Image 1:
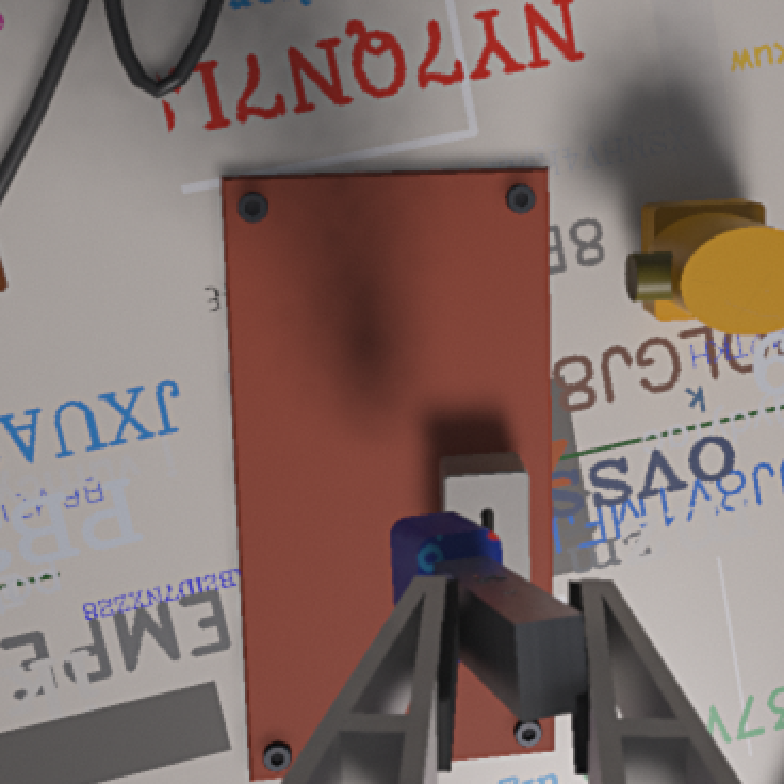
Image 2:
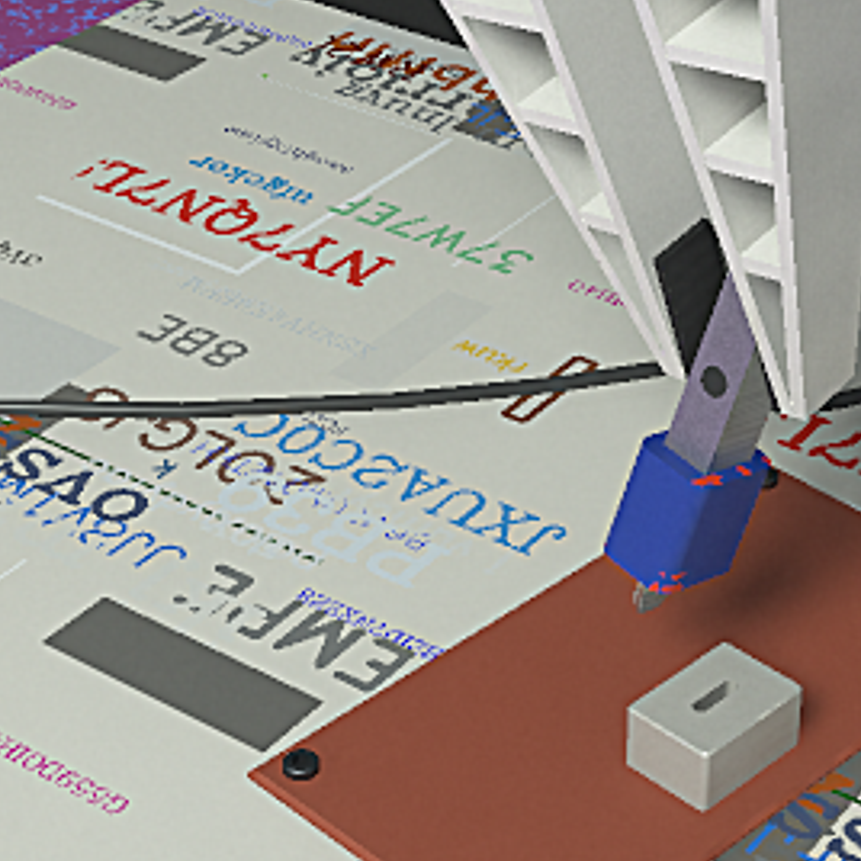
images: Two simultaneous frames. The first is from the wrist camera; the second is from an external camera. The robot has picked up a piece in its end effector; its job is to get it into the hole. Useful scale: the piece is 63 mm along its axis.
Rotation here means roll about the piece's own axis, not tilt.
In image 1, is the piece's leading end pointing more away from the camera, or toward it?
Away
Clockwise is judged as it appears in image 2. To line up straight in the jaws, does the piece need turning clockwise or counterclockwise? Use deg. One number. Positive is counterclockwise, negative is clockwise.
-4
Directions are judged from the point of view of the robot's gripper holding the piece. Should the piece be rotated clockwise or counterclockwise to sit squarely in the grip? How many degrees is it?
Clockwise, 4°
